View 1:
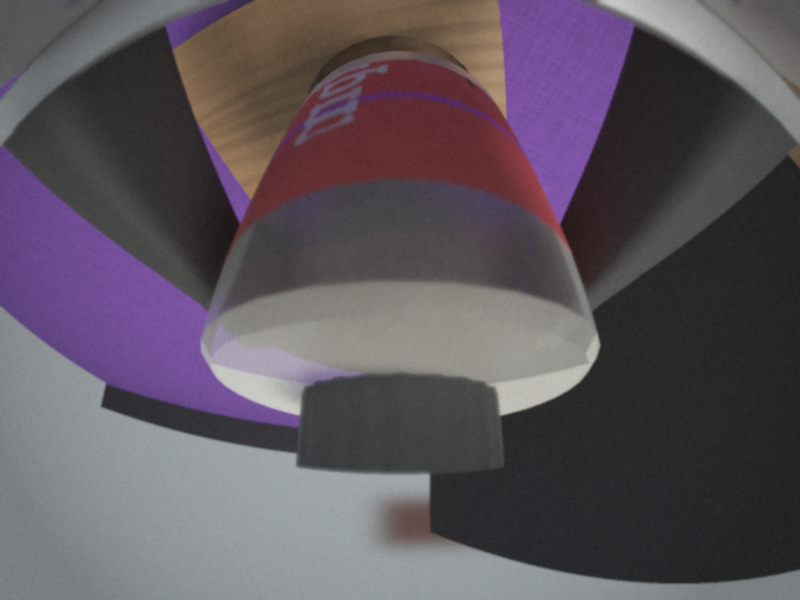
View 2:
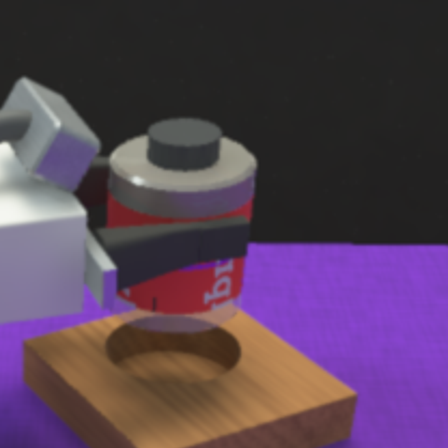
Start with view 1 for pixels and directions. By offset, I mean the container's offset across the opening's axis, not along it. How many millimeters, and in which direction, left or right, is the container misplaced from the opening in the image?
2.4 mm, right
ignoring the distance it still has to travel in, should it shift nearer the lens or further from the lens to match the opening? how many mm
further from the lens, 1.4 mm
